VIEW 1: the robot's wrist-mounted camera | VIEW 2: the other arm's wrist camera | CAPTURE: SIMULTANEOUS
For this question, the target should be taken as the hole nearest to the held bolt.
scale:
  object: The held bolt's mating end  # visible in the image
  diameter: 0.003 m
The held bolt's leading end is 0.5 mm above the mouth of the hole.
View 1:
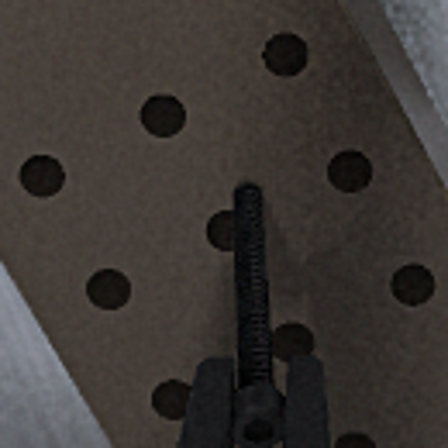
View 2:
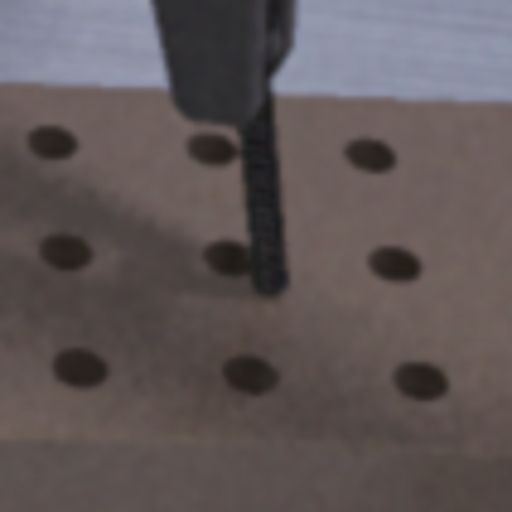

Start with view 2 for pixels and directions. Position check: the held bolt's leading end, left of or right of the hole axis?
Right
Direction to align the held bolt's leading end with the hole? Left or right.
Left
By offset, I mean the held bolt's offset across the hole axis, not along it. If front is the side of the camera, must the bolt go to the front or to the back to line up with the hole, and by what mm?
To the back, 3 mm.
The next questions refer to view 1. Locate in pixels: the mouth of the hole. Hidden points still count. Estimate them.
(228, 231)
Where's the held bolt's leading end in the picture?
(247, 194)
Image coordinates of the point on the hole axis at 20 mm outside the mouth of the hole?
(206, 361)
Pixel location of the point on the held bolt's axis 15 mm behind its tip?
(253, 315)
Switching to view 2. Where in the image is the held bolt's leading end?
(271, 285)
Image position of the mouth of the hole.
(230, 258)
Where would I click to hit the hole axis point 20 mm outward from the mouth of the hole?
(275, 62)
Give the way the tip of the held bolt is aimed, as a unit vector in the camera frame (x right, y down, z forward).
[0.18, 0.70, 0.69]
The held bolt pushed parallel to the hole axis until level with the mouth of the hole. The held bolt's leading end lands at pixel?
(270, 289)
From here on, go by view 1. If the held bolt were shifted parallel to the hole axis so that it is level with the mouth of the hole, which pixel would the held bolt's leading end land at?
(247, 191)
